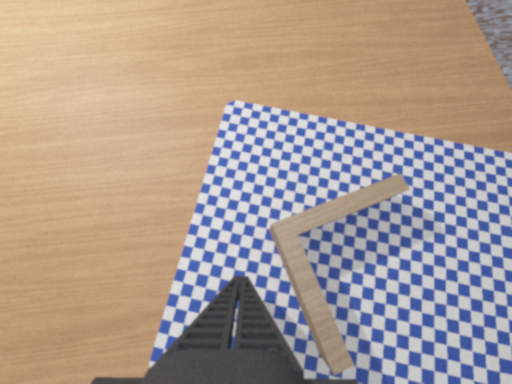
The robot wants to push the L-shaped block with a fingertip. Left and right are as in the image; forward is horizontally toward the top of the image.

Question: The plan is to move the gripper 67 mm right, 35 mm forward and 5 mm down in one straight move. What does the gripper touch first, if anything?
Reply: The L-shaped block
